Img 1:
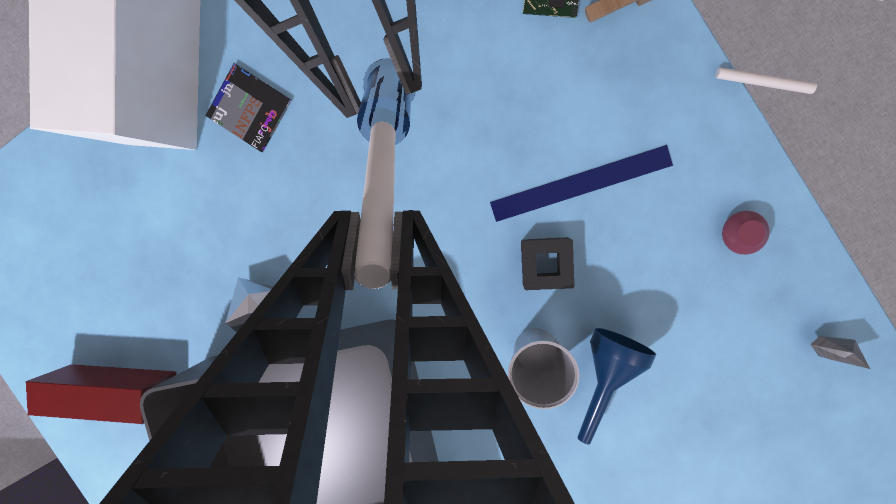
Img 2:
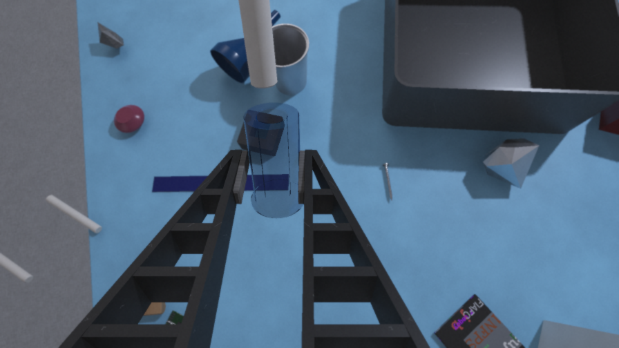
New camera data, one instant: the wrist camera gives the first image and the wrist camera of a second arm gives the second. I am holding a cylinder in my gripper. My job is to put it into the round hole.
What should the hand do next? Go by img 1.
Tilt the cylinder's rear end 2 degrees left, pivoting on its tip. Shift the cylinder 2 mm to the far side. Then slide it straight in.
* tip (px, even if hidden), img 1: (383,132)
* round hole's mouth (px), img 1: (383,122)
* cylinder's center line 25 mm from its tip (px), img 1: (380,173)
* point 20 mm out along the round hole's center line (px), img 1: (378,150)
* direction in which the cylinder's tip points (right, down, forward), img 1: [-0.08, -0.63, 0.77]
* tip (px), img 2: (264,83)
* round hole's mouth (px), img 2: (271,115)
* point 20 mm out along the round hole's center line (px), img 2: (266,49)
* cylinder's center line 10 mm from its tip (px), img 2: (259,47)
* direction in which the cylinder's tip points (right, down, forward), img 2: [0.03, 0.79, 0.61]
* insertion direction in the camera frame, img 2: [0.00, 0.78, 0.63]
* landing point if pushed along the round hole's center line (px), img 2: (267,117)
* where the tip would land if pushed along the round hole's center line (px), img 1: (385,118)
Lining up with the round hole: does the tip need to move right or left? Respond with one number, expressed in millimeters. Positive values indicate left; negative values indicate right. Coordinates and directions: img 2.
-1
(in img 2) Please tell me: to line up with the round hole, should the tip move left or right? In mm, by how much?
right, 1 mm
